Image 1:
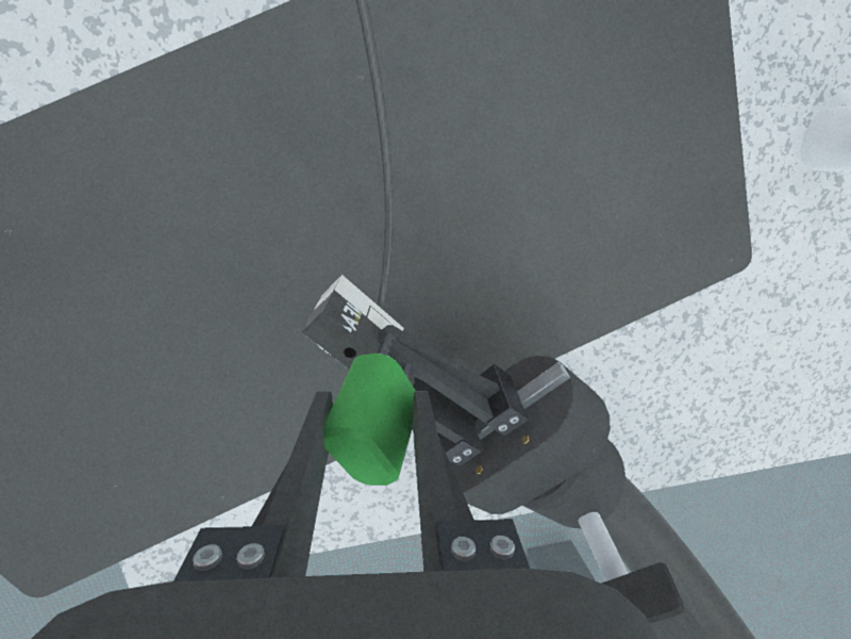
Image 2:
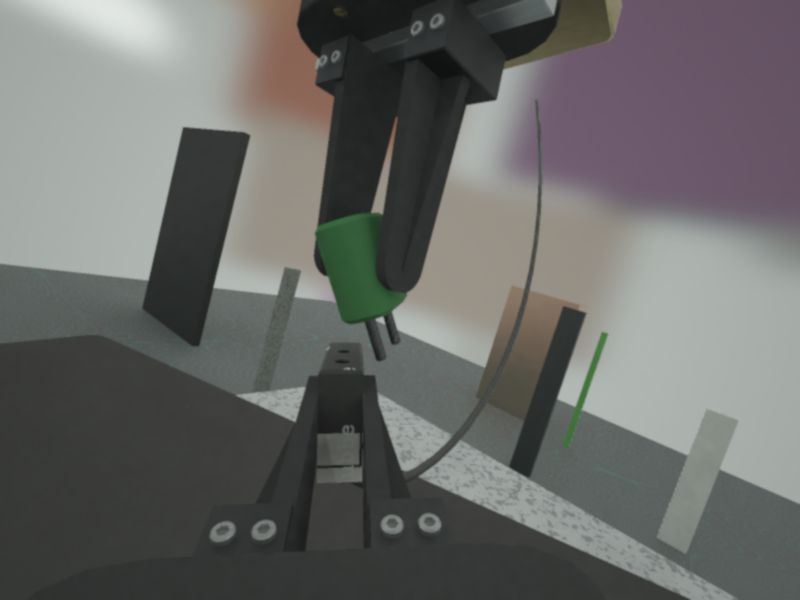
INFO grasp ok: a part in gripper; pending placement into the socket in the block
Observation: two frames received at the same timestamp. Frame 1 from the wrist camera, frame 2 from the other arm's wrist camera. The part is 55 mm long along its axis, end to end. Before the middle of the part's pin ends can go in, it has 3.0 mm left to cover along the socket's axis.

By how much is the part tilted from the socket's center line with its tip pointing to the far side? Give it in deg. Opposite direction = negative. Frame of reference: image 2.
3
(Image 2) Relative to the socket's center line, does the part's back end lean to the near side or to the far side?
near side
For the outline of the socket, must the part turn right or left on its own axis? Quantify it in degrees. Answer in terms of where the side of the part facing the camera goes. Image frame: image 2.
24° right
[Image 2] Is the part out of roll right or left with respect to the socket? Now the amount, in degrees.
24° left
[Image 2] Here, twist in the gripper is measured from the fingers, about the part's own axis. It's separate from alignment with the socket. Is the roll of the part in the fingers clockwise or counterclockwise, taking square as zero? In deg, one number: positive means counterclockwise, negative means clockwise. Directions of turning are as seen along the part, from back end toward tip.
27
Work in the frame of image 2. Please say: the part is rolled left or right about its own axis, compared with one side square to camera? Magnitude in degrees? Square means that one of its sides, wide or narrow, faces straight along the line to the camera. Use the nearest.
23° left
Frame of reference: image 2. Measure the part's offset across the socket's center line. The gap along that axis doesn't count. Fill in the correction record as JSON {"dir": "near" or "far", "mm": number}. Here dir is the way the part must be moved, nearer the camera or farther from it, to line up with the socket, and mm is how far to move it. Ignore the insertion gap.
{"dir": "far", "mm": 3}
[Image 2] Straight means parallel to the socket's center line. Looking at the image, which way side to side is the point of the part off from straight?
Right
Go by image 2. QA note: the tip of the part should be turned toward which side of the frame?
Left
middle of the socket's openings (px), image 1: (365, 365)
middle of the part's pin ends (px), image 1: (398, 351)
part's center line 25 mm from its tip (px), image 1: (382, 395)
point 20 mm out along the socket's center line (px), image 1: (358, 392)
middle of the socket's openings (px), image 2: (343, 356)
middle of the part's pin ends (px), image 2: (389, 351)
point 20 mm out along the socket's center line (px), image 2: (344, 307)
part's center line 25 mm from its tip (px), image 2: (371, 292)
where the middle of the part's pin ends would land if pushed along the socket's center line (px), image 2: (389, 358)
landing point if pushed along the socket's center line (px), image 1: (399, 347)
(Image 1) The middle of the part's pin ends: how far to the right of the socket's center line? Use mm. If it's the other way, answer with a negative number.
13
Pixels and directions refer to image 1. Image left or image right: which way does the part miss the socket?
Image right
